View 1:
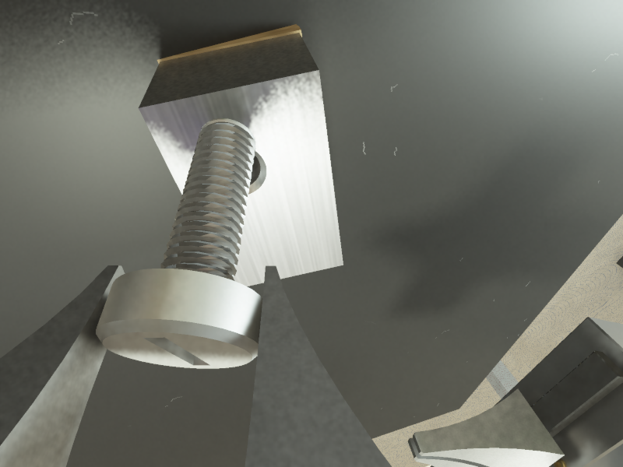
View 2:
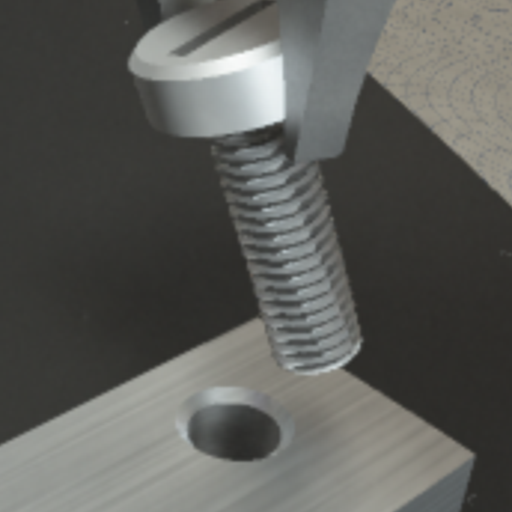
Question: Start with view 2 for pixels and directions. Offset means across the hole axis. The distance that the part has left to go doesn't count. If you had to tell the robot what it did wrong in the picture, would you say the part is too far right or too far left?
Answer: I'd say it's too far right.
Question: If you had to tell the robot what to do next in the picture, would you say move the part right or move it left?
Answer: I'd say move it left.
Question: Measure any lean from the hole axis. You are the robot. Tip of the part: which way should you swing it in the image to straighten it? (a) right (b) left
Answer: b
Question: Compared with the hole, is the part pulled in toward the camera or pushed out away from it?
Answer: Pushed out
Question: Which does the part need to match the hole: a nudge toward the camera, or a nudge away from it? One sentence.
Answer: It needs a nudge toward the camera.
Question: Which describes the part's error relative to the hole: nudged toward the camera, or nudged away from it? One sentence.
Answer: It's nudged away from the camera.
